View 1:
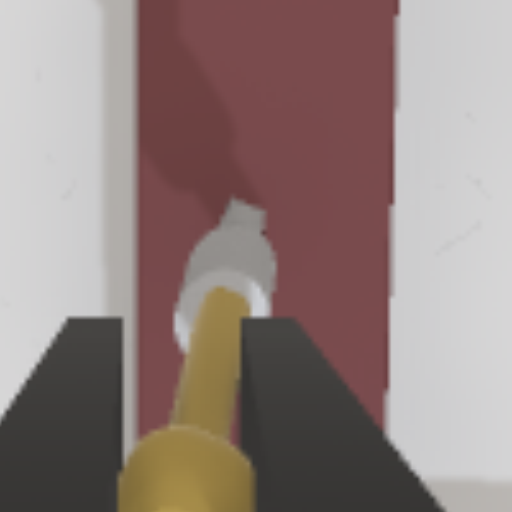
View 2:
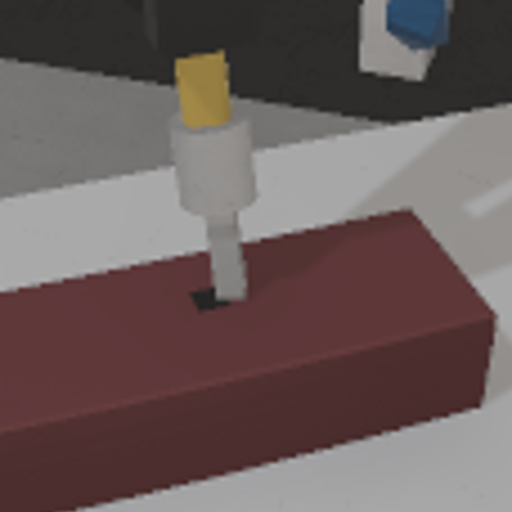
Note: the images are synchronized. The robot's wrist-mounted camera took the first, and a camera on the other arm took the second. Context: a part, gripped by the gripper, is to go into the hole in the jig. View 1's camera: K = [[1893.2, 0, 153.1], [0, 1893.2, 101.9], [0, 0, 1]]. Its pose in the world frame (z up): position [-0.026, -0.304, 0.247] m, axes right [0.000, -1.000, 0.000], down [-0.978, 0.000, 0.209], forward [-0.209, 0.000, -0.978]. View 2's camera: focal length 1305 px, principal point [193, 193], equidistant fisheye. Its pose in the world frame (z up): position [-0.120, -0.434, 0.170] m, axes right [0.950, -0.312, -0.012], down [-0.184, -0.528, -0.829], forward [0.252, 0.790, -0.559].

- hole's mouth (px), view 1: [241, 247]
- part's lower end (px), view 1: [241, 220]
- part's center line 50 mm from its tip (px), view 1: [192, 459]
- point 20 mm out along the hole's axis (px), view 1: [251, 311]
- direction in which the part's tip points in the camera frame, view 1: [0.12, -0.29, 0.95]
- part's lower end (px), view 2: [231, 291]
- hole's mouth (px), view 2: [209, 299]
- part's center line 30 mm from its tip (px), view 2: [201, 74]
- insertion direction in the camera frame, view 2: [0.01, 0.83, 0.56]
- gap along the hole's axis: 0 mm
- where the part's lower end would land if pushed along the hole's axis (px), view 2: [231, 294]
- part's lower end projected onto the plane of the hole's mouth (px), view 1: [241, 218]
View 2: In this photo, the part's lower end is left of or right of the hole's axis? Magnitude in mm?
right, 3 mm
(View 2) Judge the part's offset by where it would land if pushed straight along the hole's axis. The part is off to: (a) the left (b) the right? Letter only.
b
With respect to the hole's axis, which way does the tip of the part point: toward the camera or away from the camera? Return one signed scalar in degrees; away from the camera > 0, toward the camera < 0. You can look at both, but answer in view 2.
-4.7
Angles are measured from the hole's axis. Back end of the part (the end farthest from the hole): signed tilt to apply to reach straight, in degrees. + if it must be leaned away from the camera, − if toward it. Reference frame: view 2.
-4.7°
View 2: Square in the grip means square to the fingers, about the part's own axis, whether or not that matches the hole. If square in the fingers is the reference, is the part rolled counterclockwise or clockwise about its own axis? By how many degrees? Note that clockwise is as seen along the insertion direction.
Hard to tell from this view: probably between 31.0° clockwise and 3.0° counterclockwise. I'd look again from closer, or from another side.
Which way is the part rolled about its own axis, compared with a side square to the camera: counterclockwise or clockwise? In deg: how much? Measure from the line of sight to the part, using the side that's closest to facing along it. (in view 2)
Unclear from this view: probably between 26.0° clockwise and 32.0° counterclockwise. I'd look again from closer, or from another side.
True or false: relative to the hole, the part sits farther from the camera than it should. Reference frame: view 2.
True
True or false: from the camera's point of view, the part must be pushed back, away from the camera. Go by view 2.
False
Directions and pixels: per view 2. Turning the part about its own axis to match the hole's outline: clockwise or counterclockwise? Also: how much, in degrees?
Can't tell exactly from this view: probably between 16.0° counterclockwise and 49.0° counterclockwise. I'd look again from closer, or from another side.
